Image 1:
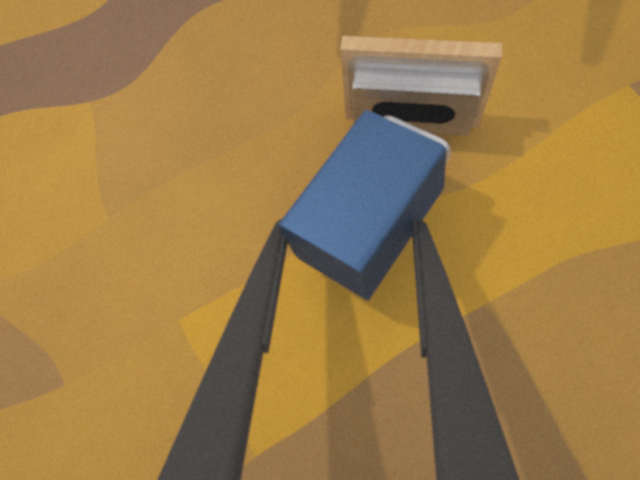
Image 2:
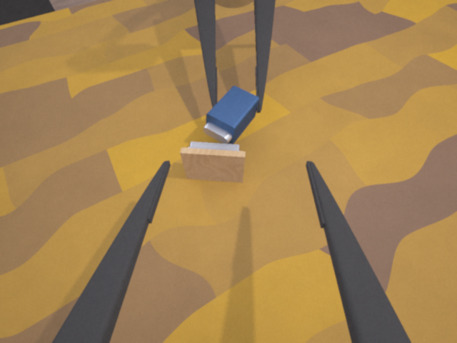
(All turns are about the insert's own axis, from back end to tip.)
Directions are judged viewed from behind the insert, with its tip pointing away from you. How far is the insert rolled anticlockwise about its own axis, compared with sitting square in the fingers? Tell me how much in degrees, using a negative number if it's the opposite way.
5.9

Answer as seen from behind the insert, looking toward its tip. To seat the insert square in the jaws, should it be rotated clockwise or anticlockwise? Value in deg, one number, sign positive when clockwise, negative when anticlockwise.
5.9

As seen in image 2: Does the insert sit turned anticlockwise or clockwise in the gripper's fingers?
clockwise

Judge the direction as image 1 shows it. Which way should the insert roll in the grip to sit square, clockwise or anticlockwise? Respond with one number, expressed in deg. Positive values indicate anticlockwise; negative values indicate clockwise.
-5.9

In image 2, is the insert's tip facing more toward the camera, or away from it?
toward
